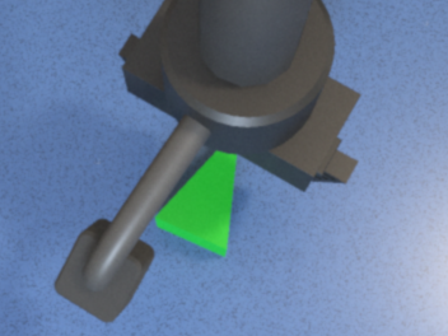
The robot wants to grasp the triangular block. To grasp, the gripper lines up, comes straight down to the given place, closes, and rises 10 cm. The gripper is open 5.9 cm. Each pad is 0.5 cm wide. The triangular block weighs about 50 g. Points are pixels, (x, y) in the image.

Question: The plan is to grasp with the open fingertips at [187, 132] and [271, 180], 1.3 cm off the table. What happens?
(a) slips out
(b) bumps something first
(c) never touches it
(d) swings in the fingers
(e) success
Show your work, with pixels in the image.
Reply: Way in: clear.
The fingers overlap it by 2.3 cm from their tips.
Width at the pads: 1.0 cm
Once gripped, the pads press on it about 20° from head-on.
Weight: about 50 g
Center of mass: [206, 202], 3.2 cm horizontally from the middle of where it's gripped
The pads can hold that.
Answer: e
